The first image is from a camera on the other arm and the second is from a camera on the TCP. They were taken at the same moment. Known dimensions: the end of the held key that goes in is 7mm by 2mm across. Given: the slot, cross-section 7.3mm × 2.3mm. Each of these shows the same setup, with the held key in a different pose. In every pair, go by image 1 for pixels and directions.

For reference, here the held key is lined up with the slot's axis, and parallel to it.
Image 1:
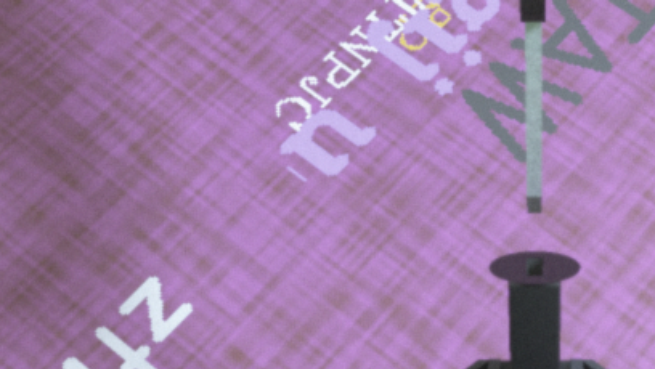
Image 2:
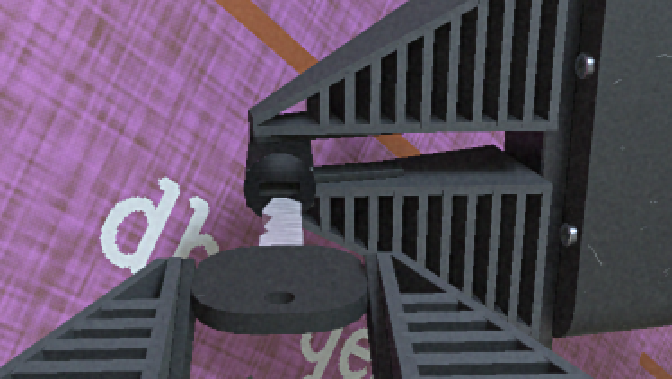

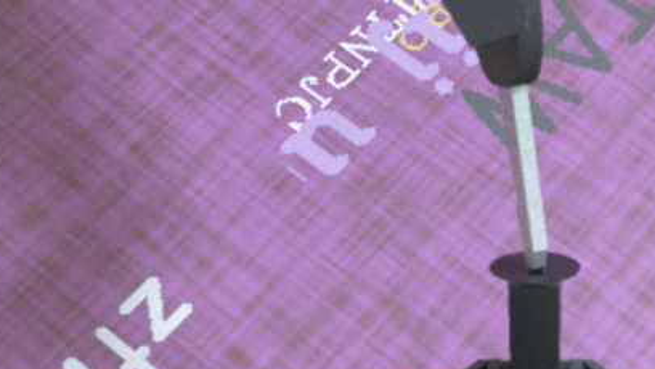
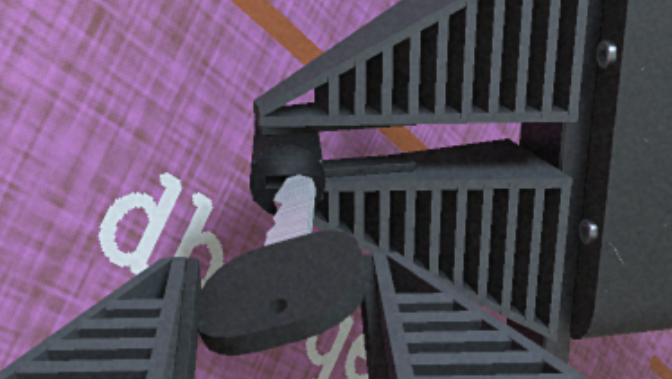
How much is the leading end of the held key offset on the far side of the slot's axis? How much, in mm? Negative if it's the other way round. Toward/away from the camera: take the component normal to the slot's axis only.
-1.2

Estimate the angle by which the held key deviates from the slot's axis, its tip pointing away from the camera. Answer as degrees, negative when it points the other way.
-4.1

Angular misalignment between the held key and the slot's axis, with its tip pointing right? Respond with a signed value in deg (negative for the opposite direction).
7.3
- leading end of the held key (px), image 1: [535, 265]

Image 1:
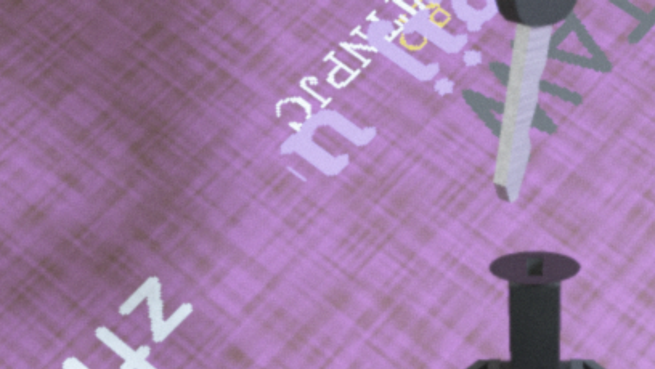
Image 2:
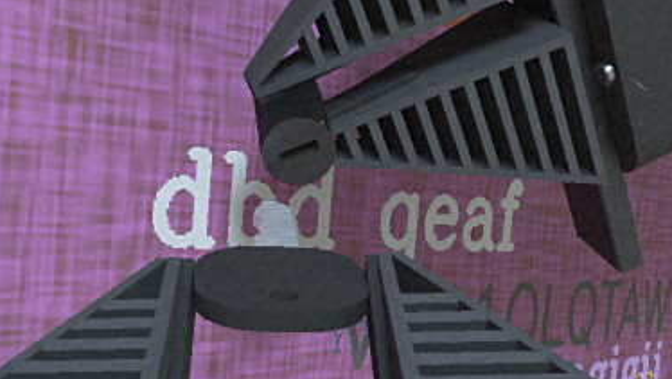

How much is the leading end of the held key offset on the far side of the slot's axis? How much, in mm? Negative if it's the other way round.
7.9

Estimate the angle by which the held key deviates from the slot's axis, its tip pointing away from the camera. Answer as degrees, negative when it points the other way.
3.5

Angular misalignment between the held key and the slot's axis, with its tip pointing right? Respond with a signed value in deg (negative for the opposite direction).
-9.9
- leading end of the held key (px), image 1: [507, 199]
